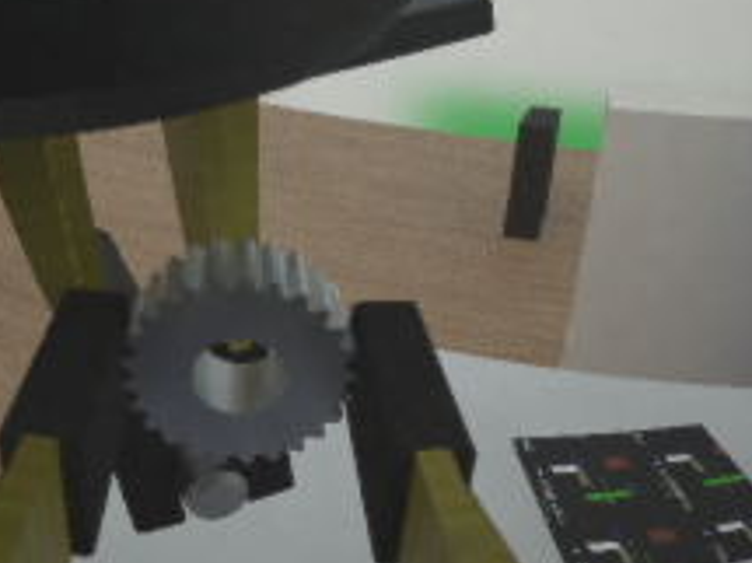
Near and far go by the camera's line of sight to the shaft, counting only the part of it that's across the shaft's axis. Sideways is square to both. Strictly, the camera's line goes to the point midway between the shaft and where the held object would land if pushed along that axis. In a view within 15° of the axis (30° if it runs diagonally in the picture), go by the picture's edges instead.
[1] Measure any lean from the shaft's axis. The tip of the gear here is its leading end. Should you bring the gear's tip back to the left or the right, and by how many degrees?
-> The left, 20°
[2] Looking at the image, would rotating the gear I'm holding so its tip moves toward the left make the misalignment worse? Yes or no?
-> No
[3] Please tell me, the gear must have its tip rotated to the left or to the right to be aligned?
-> To the left.
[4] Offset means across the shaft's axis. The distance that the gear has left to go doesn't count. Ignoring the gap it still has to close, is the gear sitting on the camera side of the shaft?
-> Yes
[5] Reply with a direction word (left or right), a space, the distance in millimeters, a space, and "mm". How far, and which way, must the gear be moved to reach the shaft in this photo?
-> left 15.7 mm
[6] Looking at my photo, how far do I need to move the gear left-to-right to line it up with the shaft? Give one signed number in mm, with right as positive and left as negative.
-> -15.7 mm
